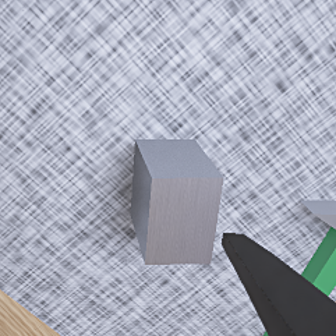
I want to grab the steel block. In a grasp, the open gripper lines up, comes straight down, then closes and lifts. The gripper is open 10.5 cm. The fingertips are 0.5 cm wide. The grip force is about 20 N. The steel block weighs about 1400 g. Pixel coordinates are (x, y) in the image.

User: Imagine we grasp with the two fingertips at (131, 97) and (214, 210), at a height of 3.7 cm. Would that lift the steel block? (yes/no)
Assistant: no
